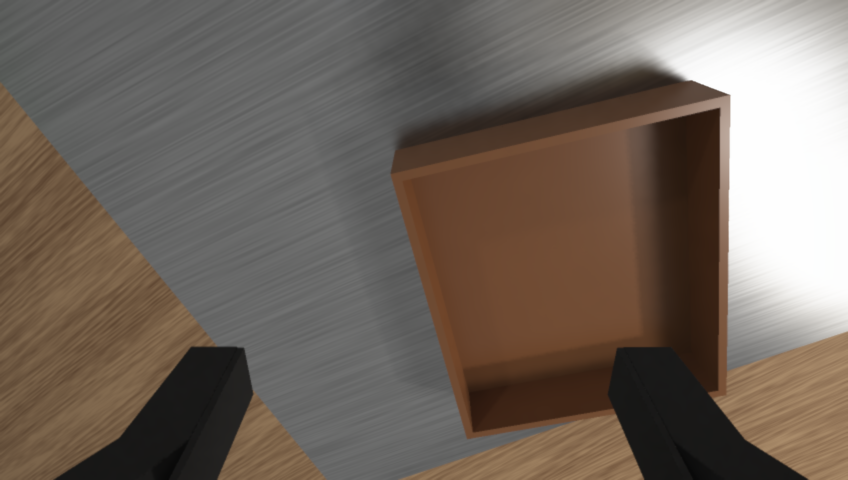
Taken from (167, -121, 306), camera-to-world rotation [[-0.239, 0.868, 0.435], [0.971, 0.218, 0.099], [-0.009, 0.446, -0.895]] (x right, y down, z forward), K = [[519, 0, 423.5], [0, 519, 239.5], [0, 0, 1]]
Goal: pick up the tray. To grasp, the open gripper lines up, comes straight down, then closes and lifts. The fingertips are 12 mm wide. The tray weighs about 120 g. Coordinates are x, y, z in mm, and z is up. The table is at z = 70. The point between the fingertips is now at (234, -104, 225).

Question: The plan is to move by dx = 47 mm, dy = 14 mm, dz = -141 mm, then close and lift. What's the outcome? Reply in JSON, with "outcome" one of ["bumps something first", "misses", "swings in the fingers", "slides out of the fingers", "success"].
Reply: {"outcome": "success"}
